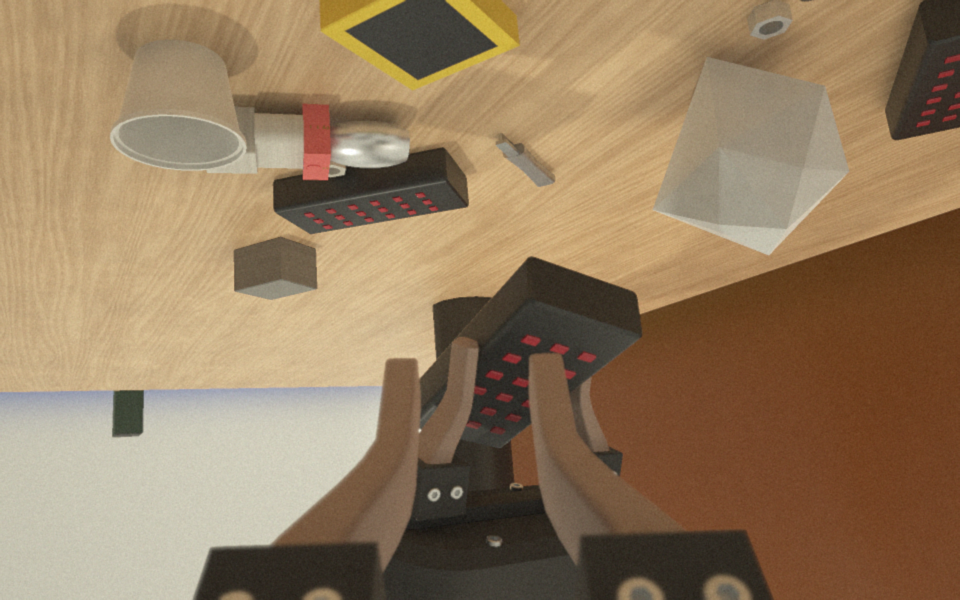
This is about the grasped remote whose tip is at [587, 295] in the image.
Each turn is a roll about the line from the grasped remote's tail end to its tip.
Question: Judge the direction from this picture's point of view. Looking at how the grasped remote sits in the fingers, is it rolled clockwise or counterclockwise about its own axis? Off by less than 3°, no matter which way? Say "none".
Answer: clockwise
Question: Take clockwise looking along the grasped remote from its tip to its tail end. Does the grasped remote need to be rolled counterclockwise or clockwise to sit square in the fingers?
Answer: counterclockwise
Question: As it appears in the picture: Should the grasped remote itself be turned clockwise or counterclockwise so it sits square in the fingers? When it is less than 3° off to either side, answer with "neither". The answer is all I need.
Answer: counterclockwise
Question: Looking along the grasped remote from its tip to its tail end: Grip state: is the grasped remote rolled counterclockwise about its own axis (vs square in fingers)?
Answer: no
